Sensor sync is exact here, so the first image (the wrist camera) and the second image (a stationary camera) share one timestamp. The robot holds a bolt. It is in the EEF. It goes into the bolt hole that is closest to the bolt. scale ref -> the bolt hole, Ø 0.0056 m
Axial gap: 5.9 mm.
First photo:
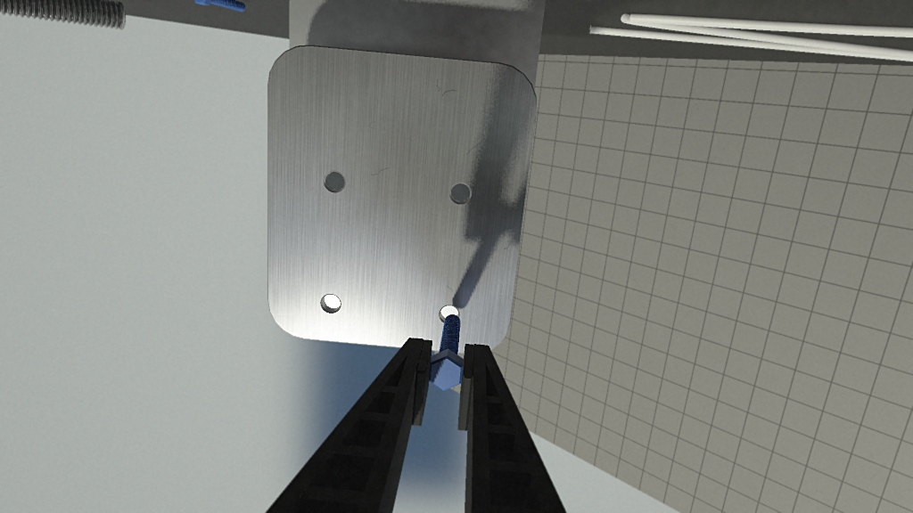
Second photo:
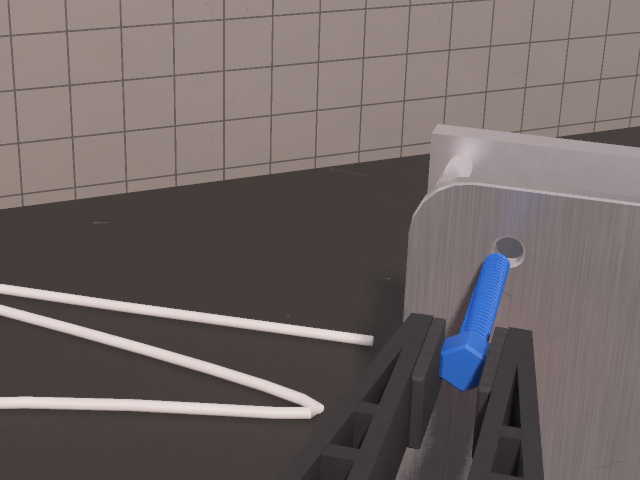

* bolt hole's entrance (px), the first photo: (449,314)
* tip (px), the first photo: (452,321)
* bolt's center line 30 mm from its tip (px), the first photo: (447,361)
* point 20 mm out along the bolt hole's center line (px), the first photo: (446,341)
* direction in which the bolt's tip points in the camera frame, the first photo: [0.04, -0.22, 0.97]
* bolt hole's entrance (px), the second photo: (508,251)
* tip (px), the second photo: (497,264)
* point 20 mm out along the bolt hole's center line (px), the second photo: (491,296)
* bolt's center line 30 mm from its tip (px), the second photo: (471,346)
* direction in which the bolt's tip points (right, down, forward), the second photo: [0.27, -0.43, 0.86]
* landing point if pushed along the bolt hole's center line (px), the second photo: (501,252)
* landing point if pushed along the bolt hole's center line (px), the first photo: (453,314)
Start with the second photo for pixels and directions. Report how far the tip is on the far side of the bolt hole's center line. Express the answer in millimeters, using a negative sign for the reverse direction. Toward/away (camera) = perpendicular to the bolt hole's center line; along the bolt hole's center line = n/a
0.5
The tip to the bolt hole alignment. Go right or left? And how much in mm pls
right, 1.1 mm
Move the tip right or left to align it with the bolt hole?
right
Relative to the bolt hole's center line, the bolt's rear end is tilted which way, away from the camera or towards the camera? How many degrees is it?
away, 3°
